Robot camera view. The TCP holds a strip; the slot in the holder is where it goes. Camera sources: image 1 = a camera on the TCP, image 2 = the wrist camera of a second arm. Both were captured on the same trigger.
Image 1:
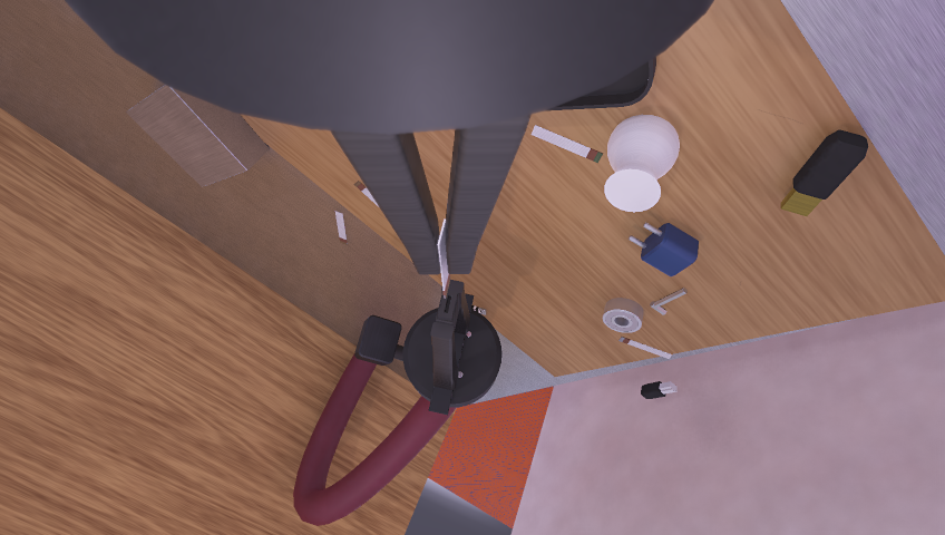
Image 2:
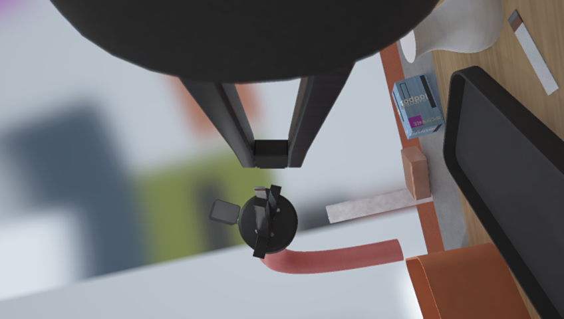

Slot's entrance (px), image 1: (447, 303)
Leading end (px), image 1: (447, 288)
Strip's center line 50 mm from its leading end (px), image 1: (442, 238)
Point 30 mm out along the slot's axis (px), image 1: (446, 286)
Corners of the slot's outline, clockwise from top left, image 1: (448, 295), (451, 295), (447, 312), (444, 311)
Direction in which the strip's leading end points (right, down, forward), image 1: [-0.02, 0.37, 0.93]
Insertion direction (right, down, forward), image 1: [-0.02, 0.37, 0.93]
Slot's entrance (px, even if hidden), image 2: (272, 163)
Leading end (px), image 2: (259, 186)
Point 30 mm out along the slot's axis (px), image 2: (273, 178)
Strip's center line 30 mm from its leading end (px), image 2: (261, 196)
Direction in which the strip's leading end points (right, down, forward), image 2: [0.00, -0.38, -0.92]
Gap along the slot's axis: 67.9 mm
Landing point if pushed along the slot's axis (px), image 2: (251, 156)
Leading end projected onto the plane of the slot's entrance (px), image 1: (451, 328)
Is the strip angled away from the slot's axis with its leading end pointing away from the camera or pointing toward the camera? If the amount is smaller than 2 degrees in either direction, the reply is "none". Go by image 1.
none
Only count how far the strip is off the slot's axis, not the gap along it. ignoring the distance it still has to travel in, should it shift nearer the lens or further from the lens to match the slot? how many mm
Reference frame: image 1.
further from the lens, 14.6 mm
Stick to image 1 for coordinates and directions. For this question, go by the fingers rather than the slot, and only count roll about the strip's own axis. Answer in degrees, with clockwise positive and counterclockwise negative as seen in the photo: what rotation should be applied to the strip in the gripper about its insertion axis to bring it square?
-13°
